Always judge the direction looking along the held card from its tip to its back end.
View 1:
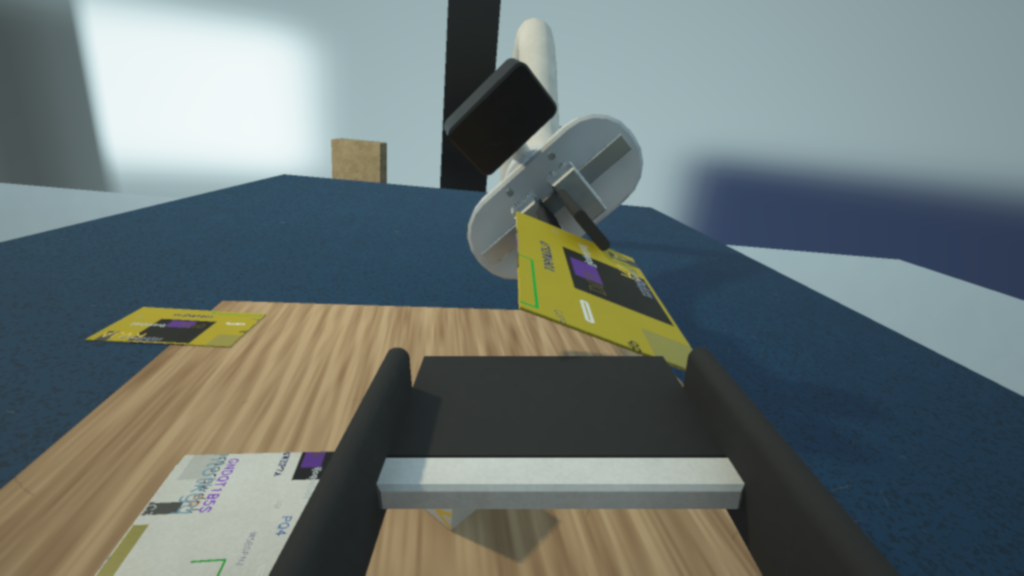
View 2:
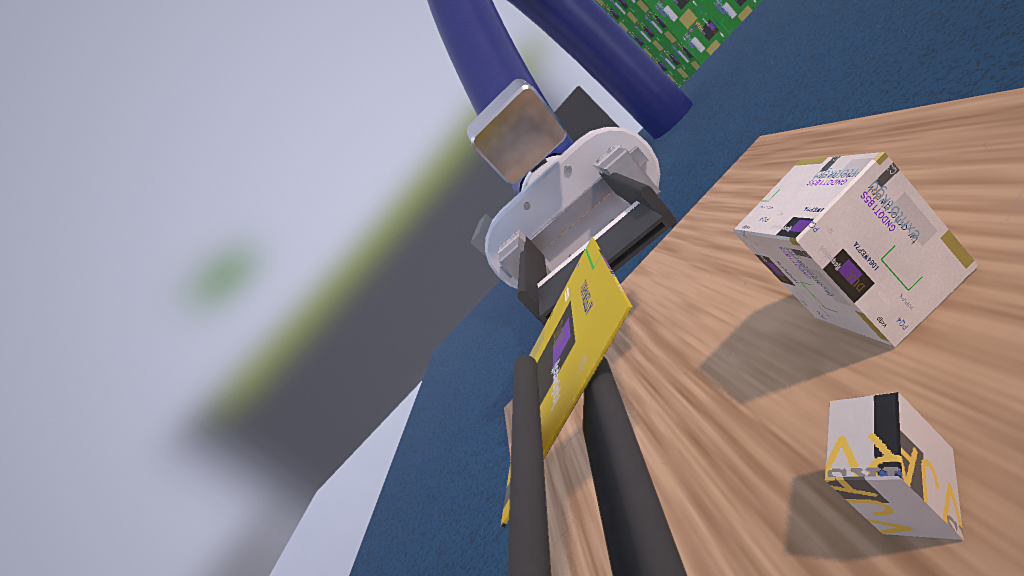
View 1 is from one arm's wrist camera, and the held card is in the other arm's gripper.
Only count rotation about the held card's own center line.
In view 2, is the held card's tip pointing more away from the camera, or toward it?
away
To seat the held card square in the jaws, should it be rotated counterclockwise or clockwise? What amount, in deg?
26.4 degrees clockwise
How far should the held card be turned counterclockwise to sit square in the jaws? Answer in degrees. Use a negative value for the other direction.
-26.4
